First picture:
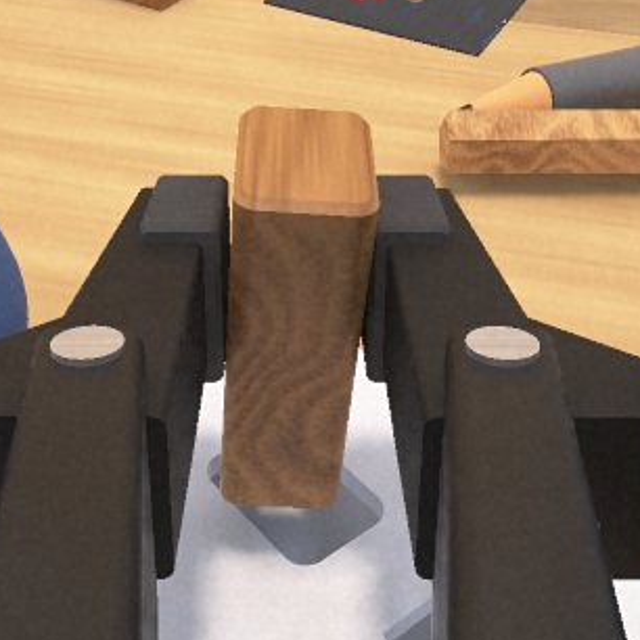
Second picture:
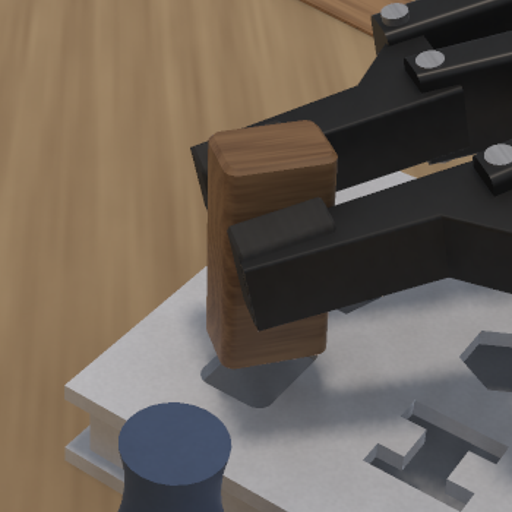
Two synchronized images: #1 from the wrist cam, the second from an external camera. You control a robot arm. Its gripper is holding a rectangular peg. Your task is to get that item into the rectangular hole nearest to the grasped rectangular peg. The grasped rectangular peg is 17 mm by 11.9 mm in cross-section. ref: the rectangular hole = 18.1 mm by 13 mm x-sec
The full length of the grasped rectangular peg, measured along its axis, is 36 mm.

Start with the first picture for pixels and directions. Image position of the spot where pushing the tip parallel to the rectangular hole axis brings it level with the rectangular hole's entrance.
[278, 488]
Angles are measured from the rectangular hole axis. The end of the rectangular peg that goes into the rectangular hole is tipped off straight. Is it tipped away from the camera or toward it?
toward
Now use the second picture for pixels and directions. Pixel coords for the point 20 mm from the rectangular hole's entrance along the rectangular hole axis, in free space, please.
[268, 263]
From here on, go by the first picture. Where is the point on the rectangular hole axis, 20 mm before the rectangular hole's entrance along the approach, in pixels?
[301, 352]
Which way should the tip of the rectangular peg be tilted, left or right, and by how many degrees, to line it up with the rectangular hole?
Right, 2 degrees
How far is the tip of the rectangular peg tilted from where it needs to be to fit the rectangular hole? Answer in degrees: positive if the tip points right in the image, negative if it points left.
-2°
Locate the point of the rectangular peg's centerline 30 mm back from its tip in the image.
[300, 211]
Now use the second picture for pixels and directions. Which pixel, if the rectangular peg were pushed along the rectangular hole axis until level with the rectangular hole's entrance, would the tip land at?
[263, 370]
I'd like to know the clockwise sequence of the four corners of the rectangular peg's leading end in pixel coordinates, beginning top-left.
[209, 328], [302, 313], [323, 354], [227, 370]
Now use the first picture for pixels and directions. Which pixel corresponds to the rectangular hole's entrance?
[294, 488]
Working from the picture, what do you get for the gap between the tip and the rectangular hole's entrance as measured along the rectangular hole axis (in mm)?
6.1 mm
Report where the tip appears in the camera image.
[279, 449]
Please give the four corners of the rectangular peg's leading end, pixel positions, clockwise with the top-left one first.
[233, 397], [326, 401], [330, 508], [226, 503]
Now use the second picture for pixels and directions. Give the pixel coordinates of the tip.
[265, 341]
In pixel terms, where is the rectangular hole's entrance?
[260, 363]
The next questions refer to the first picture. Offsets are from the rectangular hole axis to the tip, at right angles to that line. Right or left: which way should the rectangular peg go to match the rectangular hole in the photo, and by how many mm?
Right, 1.8 mm
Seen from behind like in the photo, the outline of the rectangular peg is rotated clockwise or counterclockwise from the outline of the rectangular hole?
clockwise
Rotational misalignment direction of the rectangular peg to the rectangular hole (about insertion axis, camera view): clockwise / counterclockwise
clockwise
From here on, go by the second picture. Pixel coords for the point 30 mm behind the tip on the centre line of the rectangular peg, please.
[271, 179]
